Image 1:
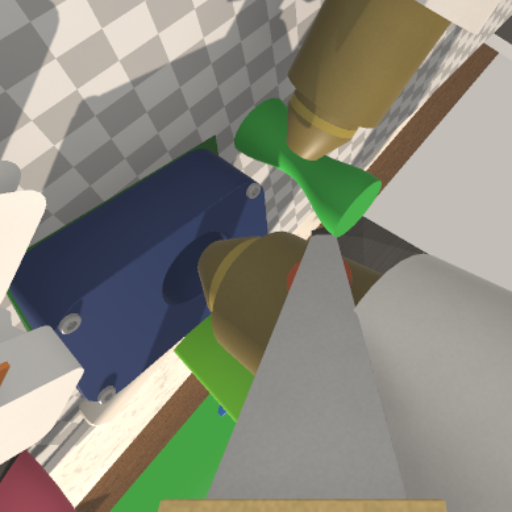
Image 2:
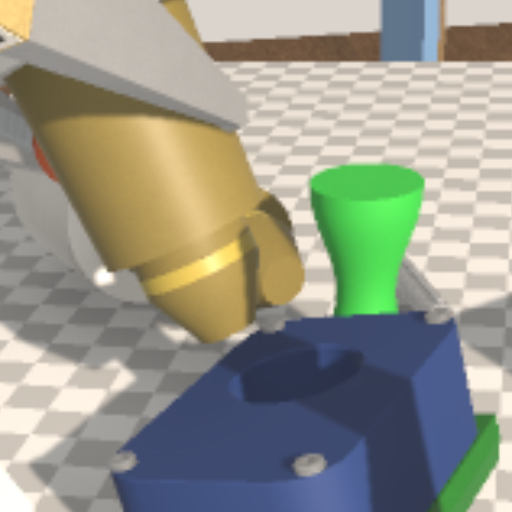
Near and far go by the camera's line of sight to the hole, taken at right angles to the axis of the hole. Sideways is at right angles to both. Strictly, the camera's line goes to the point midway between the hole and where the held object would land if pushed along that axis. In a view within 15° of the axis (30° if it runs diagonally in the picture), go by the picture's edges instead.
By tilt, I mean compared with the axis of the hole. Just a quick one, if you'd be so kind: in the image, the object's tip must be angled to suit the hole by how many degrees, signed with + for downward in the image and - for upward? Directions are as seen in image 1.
-4.8°

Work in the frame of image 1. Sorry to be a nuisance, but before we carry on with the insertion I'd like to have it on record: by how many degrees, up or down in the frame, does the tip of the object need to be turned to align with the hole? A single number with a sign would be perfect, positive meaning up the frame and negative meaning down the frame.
+4.8°

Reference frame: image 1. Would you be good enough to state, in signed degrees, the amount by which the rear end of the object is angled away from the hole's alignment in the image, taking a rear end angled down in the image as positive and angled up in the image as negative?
-4.8°

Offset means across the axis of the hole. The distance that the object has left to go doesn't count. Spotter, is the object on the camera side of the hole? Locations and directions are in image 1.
Yes

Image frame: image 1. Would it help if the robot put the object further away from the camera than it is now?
Yes

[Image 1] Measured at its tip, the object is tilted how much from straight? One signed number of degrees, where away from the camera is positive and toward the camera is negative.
+10.9°

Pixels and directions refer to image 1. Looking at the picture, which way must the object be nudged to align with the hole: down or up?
Down
